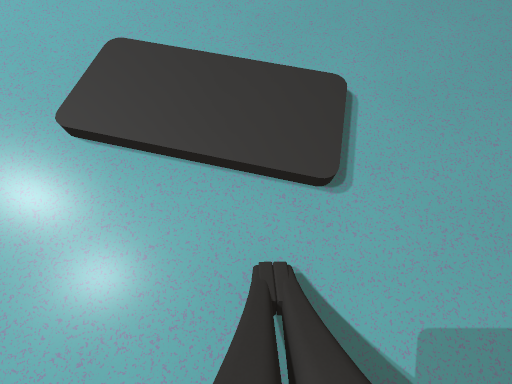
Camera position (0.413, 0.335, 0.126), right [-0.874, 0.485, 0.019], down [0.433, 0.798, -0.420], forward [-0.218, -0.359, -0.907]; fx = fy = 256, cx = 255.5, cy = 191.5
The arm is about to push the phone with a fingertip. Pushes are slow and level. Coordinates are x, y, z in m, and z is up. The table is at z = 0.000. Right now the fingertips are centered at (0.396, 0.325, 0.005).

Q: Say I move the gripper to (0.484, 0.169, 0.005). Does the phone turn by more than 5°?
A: No

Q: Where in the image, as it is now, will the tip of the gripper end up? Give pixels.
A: (14, 107)
